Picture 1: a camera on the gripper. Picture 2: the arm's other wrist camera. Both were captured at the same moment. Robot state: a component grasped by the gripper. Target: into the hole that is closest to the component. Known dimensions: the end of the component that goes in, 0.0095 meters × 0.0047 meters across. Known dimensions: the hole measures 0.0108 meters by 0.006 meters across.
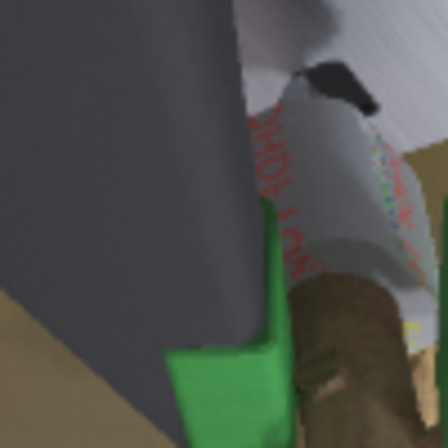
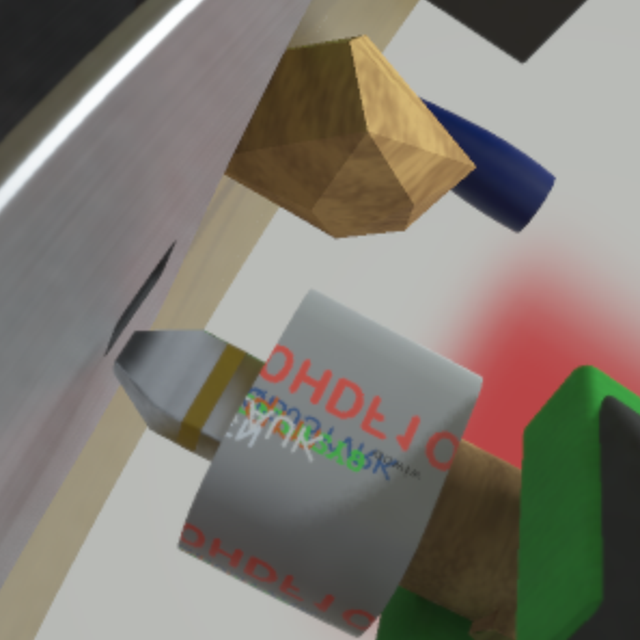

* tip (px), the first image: [303, 86]
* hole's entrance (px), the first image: [336, 94]
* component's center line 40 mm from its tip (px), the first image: [356, 389]
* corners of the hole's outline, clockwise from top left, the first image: [291, 76], [338, 59], [379, 111], [333, 126]
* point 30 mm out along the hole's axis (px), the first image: [348, 320]
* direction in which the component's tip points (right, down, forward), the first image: [-0.15, -0.88, 0.46]
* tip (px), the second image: [123, 351]
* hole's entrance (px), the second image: [140, 297]
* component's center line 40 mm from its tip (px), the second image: [509, 550]
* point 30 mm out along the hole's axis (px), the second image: [413, 462]
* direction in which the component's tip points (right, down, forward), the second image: [-0.87, -0.46, -0.20]
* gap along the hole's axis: 1.3 mm
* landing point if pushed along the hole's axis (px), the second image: [111, 343]
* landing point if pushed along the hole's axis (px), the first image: [303, 76]
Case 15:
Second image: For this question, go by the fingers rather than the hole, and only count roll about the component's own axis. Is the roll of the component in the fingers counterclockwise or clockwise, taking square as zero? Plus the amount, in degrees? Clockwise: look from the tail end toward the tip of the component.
counterclockwise, 27°
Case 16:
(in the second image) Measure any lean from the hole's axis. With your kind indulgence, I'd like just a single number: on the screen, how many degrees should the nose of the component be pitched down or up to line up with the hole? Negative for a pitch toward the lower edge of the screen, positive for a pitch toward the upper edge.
+3°
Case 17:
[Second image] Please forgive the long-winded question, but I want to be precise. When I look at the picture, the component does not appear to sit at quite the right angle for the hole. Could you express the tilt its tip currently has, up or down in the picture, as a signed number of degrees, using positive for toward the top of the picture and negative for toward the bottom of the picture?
-3°
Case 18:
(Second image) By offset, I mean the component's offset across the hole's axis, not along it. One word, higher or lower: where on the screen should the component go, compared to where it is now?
higher
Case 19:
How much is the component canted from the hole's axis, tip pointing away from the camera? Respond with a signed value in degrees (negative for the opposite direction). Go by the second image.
5
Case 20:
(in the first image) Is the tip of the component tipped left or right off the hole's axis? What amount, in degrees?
left, 6°
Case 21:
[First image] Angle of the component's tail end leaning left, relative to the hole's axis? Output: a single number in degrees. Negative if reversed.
-6
